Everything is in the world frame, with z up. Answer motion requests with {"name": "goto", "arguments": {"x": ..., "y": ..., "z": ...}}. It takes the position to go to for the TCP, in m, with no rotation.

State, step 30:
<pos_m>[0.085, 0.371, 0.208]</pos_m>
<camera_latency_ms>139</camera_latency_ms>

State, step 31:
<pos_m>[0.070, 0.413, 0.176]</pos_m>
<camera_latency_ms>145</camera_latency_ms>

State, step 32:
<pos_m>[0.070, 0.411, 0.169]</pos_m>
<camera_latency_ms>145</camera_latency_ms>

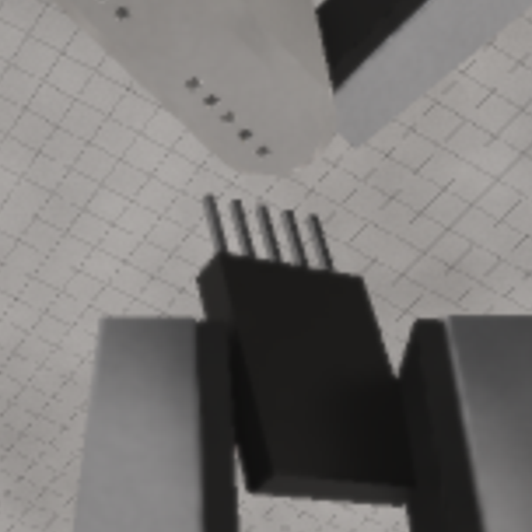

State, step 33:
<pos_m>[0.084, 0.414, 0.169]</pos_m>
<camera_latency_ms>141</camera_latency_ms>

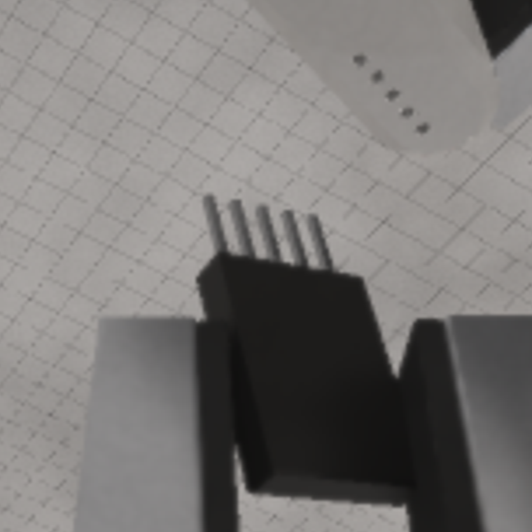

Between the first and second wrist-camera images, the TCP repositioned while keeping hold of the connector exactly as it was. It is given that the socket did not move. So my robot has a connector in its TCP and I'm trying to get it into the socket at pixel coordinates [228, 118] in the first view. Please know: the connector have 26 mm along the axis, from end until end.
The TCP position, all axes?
[0.084, 0.414, 0.169]
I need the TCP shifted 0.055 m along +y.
{"name": "goto", "arguments": {"x": 0.084, "y": 0.469, "z": 0.169}}
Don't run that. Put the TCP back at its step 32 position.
{"name": "goto", "arguments": {"x": 0.070, "y": 0.411, "z": 0.169}}
